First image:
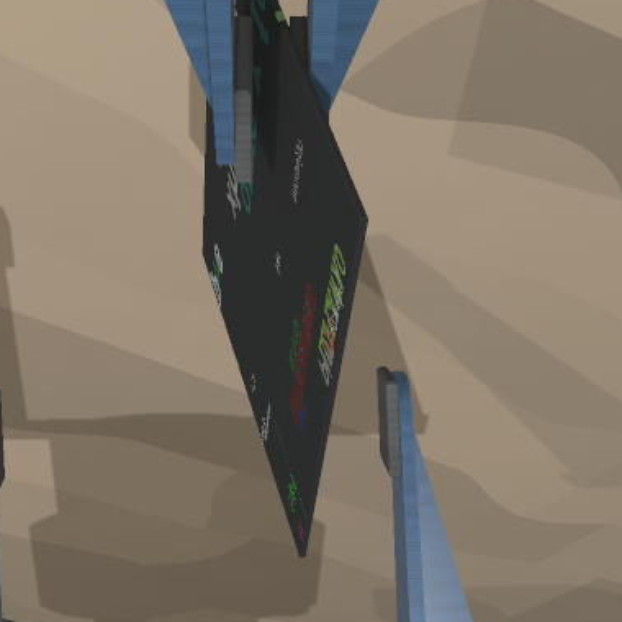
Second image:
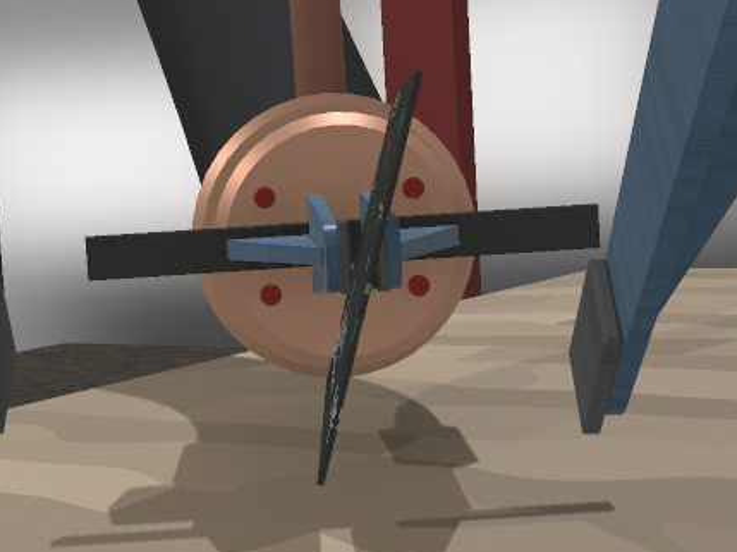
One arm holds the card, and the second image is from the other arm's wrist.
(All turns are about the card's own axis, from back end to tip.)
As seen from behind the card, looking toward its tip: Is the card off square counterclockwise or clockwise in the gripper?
Counterclockwise

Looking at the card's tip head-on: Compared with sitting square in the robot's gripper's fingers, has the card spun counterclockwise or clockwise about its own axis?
Clockwise
